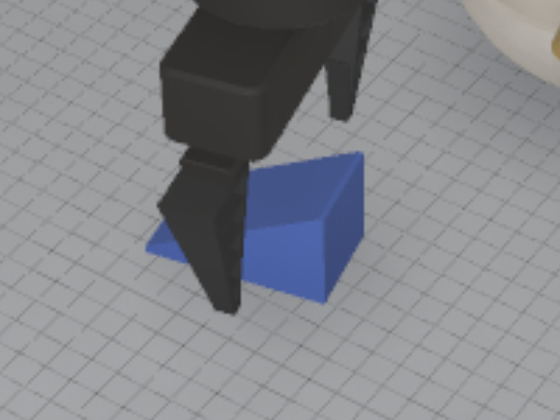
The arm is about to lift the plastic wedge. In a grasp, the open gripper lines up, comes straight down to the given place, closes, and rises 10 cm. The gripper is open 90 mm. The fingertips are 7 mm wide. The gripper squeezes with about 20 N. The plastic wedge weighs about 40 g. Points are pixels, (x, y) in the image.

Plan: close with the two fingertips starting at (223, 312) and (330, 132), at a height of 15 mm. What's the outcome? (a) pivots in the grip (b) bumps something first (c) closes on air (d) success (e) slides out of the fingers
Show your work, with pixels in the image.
Way in: clear.
The fingers overlap it by 13 mm from their tips.
Width at the pads: 33 mm
Once gripped, the pads press on it head-on.
Weight: about 40 g
Center of mass: (279, 223), 0 mm horizontally from the middle of where it's gripped
The pads can hold that.
Answer: d
